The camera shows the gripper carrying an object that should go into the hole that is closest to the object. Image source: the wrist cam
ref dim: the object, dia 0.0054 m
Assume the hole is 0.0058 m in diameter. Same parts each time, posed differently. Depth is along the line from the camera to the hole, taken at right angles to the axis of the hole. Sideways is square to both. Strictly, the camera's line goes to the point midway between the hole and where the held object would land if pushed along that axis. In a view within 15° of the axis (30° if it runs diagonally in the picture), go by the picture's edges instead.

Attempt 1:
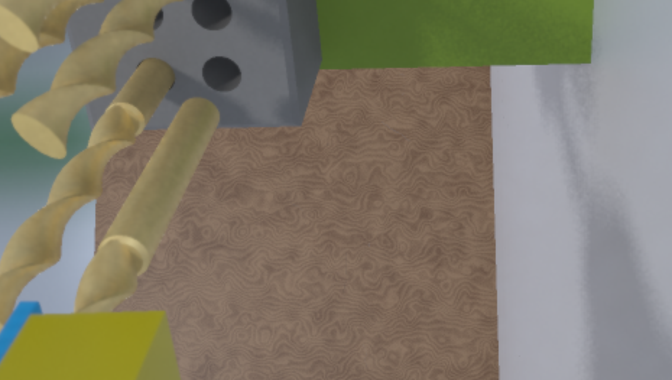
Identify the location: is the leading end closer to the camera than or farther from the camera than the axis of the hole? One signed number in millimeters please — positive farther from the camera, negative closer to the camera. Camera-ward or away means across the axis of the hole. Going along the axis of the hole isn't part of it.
0
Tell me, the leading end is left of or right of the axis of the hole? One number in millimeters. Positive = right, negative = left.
0
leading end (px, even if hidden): [200, 113]
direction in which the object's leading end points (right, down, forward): [-0.03, -0.48, 0.88]

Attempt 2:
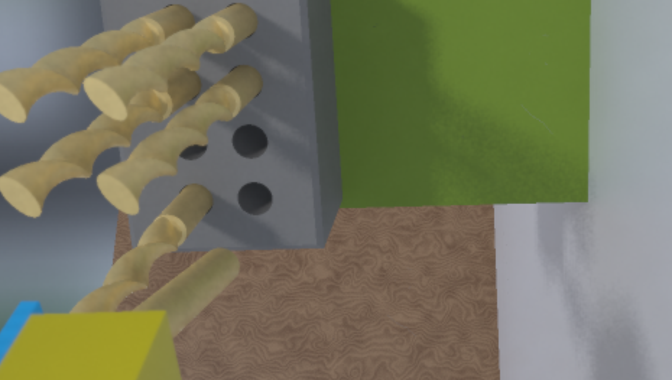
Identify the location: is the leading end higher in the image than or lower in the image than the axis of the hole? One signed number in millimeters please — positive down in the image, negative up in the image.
2
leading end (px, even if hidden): [221, 265]
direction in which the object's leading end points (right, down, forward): [-0.02, -0.11, 0.99]

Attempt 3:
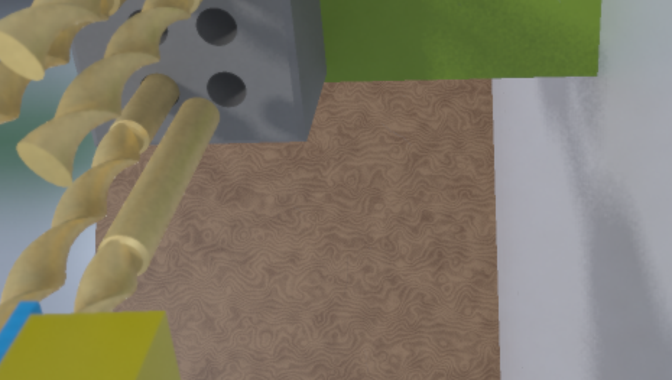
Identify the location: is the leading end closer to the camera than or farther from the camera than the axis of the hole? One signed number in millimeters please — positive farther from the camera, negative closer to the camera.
-1
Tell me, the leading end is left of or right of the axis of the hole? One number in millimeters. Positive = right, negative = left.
-2
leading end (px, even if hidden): [200, 113]
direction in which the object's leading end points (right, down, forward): [-0.03, -0.48, 0.88]

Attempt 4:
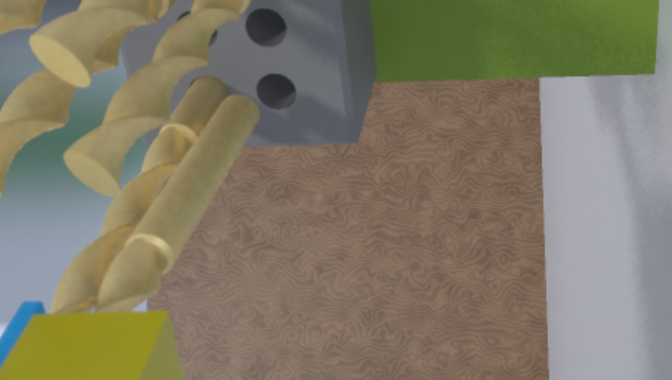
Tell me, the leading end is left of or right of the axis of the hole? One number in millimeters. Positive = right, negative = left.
-3
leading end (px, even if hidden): [241, 110]
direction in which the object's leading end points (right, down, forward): [0.05, -0.49, 0.87]
